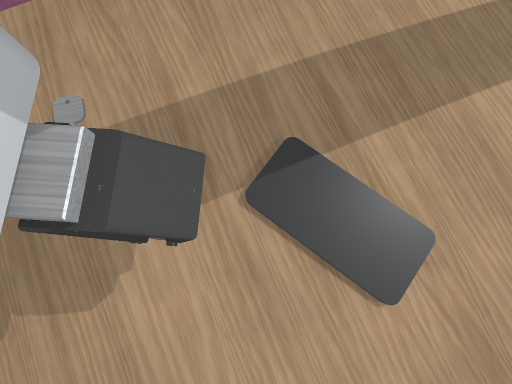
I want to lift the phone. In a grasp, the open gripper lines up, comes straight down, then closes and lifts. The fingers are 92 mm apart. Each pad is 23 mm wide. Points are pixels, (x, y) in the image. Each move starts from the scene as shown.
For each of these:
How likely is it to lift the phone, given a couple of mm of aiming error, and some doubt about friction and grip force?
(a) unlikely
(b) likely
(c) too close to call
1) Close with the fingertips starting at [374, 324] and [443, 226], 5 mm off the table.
b
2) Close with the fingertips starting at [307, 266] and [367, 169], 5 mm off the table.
b
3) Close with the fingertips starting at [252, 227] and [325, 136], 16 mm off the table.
a
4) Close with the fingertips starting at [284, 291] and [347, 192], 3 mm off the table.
a
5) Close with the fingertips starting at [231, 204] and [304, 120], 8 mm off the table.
c
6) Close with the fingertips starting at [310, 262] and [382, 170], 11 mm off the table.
a
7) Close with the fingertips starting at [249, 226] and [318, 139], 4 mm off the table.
b
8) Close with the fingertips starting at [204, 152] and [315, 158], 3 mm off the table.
a
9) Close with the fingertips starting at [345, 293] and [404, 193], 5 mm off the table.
b
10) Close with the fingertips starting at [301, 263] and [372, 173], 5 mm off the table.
b
